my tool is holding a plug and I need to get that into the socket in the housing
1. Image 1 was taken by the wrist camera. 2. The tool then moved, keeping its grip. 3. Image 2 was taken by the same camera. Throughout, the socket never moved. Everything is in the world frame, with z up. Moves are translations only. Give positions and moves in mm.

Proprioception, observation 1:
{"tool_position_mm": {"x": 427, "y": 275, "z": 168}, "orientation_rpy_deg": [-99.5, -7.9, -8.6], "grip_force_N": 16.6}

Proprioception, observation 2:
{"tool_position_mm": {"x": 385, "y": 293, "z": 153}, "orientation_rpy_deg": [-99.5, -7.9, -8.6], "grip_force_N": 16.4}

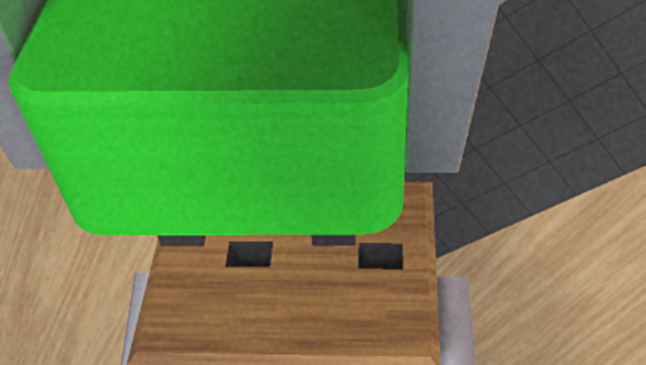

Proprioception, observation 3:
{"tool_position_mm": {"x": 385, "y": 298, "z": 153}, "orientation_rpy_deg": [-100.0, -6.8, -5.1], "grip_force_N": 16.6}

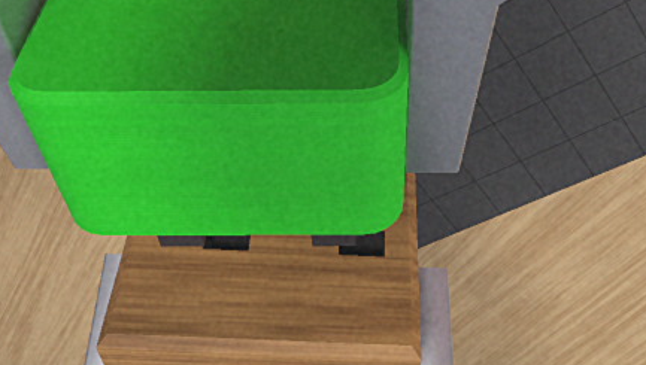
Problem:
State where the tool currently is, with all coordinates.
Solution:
{"x": 385, "y": 298, "z": 153}
